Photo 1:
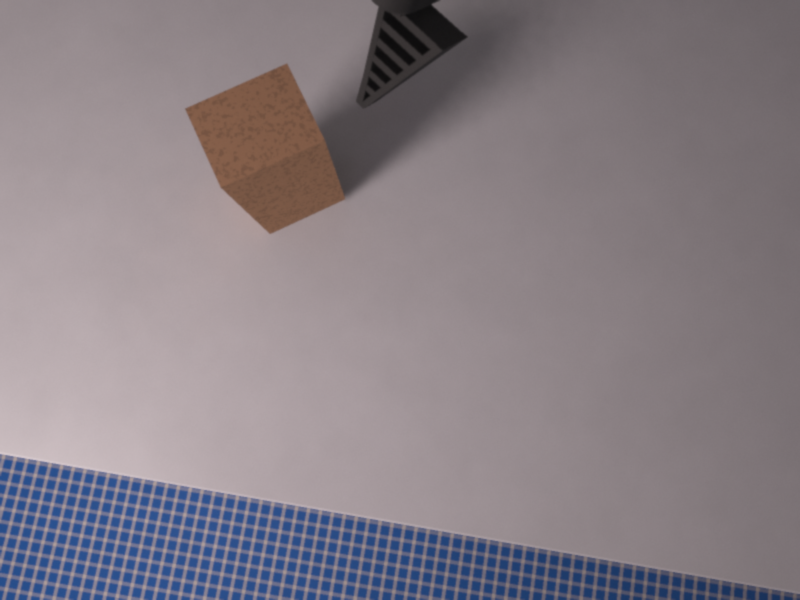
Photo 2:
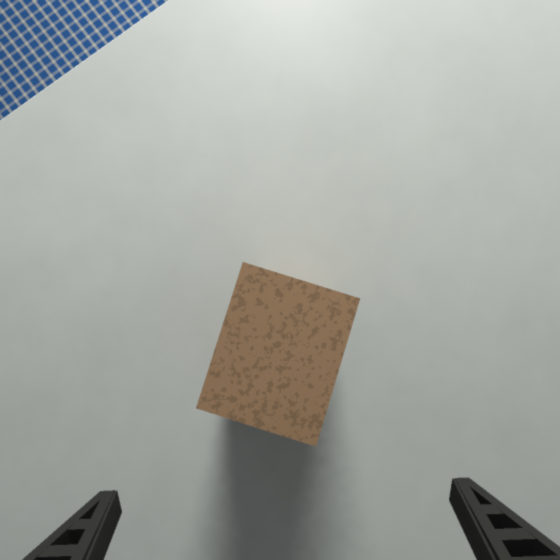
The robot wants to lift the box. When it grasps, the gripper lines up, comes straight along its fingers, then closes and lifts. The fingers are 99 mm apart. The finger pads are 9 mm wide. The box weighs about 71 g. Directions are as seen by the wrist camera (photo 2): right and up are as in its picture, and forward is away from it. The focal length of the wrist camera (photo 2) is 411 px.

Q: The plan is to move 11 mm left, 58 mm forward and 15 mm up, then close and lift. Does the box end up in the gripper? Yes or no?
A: Yes

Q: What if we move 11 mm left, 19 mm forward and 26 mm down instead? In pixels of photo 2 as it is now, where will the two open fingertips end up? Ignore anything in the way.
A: (110, 546) and (396, 535)

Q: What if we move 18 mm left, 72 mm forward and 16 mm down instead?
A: (141, 452) and (350, 445)

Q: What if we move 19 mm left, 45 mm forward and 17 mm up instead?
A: (117, 400) and (359, 392)

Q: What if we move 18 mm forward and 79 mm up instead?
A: (140, 242) and (428, 232)

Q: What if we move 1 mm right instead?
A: (121, 501) and (452, 489)

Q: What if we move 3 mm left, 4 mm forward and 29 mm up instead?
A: (117, 398) and (435, 387)

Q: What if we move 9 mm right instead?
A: (149, 501) and (479, 489)
